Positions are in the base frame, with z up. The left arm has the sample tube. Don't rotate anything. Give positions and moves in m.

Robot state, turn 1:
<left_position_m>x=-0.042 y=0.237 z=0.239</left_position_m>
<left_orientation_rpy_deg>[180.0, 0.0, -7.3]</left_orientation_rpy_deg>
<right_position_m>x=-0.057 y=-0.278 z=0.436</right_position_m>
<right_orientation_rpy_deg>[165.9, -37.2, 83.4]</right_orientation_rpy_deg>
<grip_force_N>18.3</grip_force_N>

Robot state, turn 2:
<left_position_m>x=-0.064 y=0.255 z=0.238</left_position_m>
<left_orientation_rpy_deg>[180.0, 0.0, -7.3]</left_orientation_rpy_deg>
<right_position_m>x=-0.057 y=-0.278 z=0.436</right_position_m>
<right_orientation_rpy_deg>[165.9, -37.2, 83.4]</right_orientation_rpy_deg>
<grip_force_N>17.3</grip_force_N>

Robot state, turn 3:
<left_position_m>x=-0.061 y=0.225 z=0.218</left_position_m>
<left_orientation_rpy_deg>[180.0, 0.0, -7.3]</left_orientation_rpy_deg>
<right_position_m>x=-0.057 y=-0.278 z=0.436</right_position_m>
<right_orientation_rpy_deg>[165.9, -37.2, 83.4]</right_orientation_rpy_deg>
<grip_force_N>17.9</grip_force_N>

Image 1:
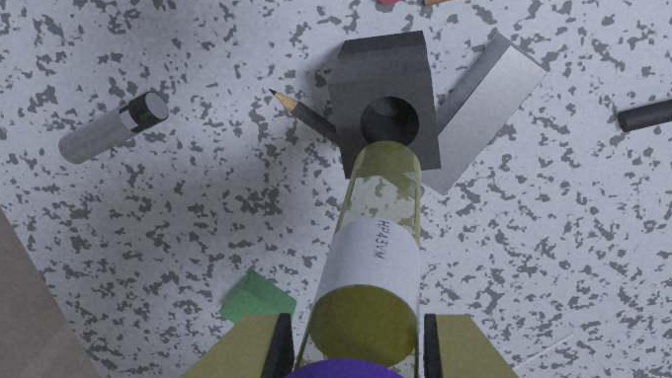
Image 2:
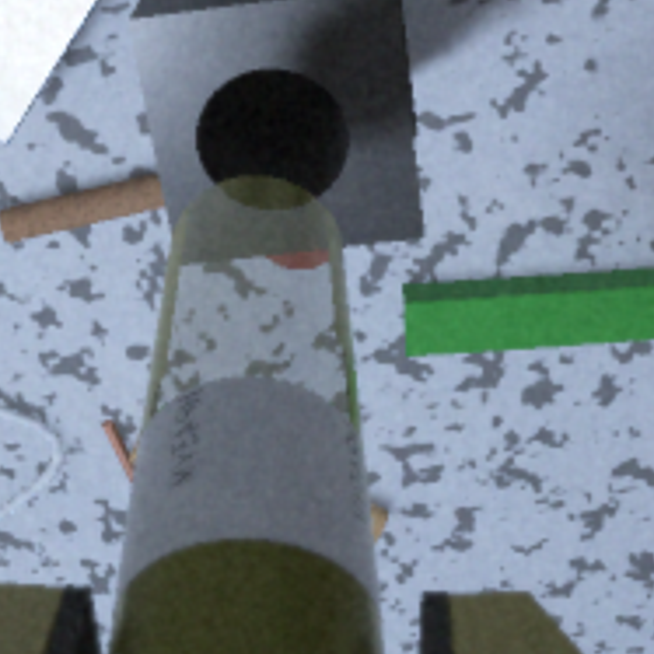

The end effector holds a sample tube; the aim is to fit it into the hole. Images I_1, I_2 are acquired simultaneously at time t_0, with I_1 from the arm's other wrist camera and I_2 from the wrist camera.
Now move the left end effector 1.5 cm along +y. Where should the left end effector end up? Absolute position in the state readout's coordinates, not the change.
x=-0.061 y=0.240 z=0.218
